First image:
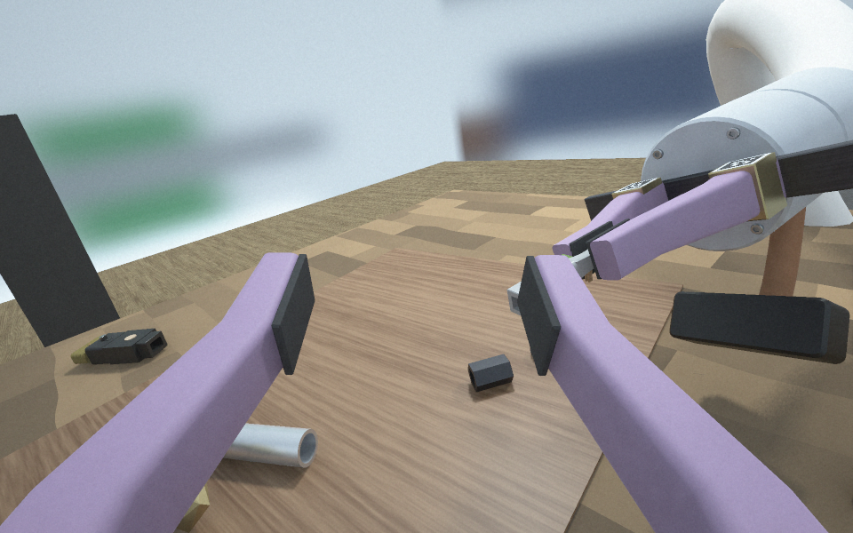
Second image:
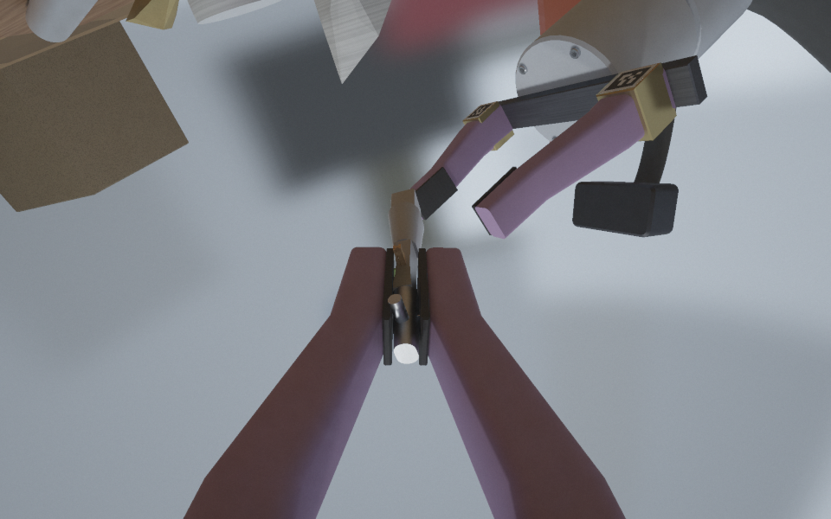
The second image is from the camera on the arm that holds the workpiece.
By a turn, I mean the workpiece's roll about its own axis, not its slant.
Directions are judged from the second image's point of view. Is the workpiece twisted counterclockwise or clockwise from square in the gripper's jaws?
Counterclockwise

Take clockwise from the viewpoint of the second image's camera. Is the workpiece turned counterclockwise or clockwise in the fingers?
Counterclockwise

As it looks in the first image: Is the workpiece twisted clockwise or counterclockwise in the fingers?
Clockwise

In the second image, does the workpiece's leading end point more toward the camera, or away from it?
Away
